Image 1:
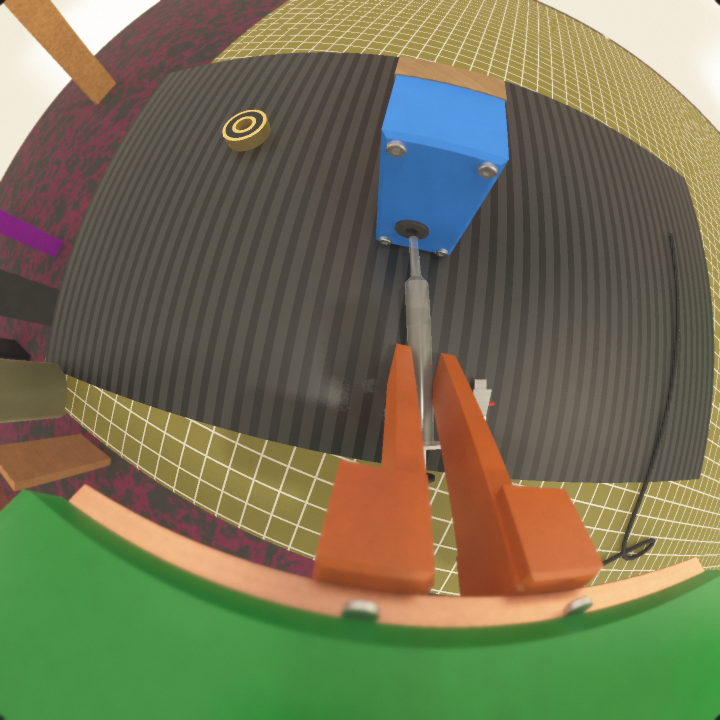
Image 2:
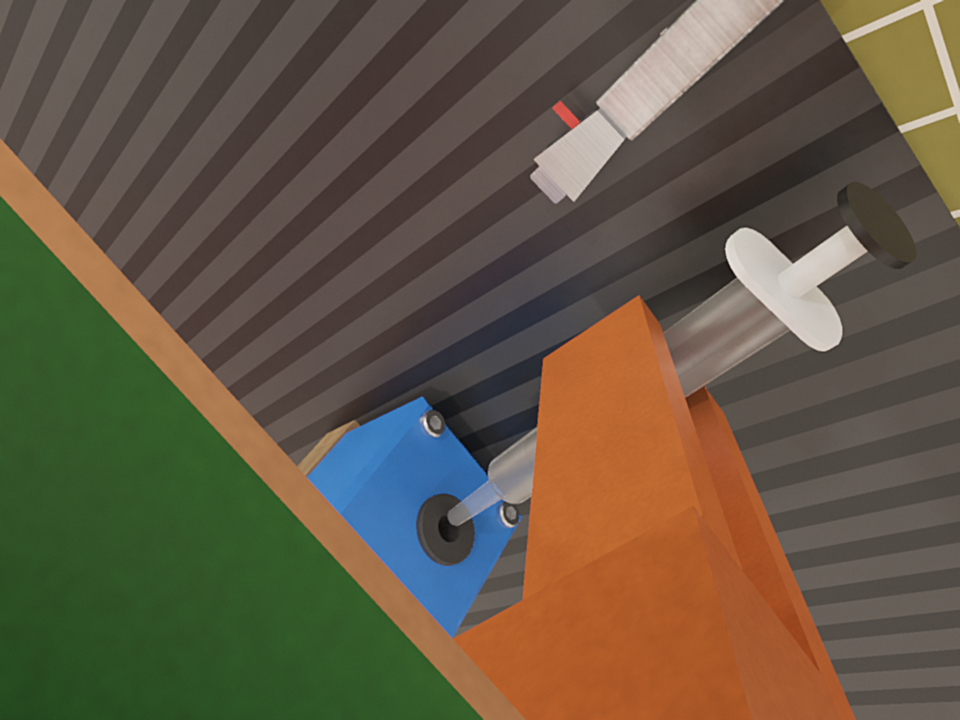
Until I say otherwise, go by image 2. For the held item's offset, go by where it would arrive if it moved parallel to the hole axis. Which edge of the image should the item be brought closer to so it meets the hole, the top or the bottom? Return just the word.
bottom
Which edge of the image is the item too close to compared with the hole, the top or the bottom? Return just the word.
top
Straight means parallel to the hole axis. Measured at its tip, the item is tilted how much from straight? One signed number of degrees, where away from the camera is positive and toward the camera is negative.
+7°
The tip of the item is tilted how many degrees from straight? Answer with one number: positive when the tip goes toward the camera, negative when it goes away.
-7°
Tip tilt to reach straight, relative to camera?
7° toward the camera.
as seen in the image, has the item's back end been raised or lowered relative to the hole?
it's been raised.
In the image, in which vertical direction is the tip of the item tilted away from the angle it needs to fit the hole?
Down
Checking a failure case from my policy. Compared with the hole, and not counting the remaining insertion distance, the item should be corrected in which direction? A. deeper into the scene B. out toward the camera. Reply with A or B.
B
